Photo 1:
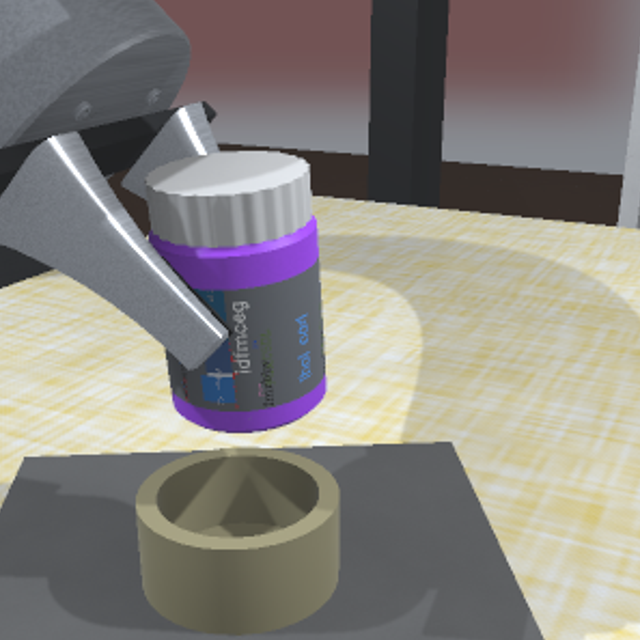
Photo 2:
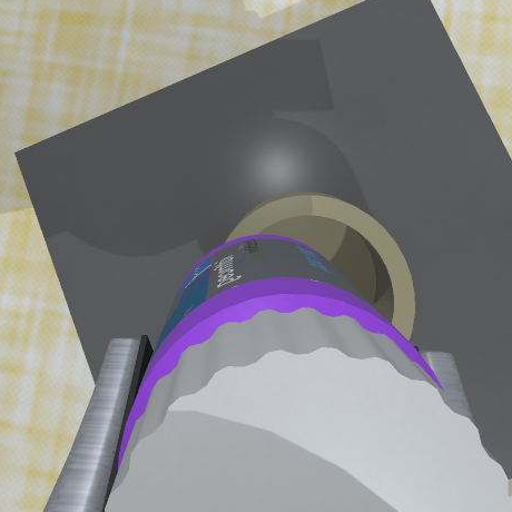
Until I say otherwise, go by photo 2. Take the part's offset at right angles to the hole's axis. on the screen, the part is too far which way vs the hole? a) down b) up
a
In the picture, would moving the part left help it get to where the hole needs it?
No
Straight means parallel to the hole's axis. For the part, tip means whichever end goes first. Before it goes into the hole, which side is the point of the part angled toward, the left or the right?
It's angled toward the left.
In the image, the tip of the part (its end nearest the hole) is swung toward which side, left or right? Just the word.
left
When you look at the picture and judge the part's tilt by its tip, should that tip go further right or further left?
The tip should go further right.
